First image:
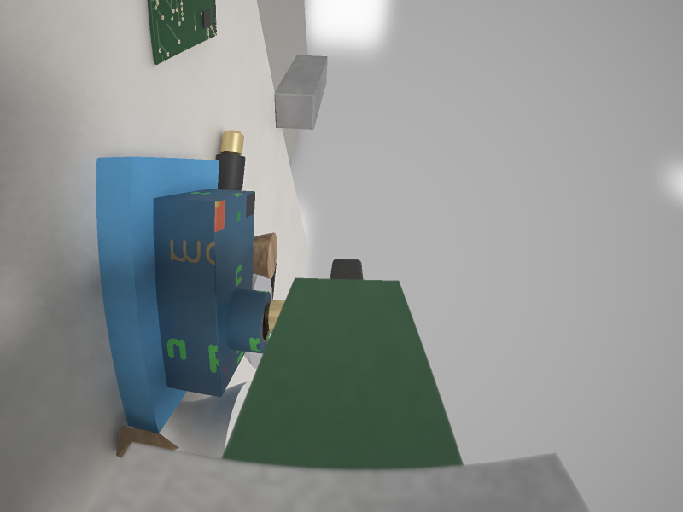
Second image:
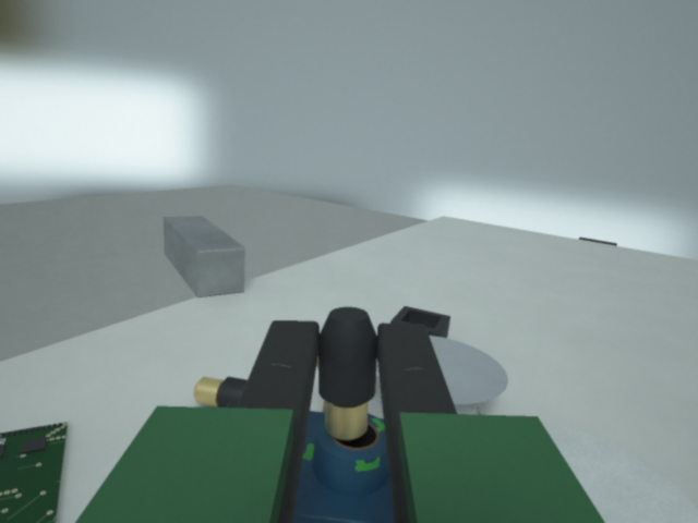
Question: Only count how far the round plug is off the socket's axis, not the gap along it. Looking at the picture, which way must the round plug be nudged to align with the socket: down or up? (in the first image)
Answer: Down
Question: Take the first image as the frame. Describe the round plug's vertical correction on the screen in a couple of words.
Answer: Move it down
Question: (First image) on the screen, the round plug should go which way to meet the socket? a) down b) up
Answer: a
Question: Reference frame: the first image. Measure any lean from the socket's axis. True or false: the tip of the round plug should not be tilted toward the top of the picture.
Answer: False
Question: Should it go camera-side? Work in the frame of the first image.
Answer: No.
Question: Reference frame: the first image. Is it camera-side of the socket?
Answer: Yes.
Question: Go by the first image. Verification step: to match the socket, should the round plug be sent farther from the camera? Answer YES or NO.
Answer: YES
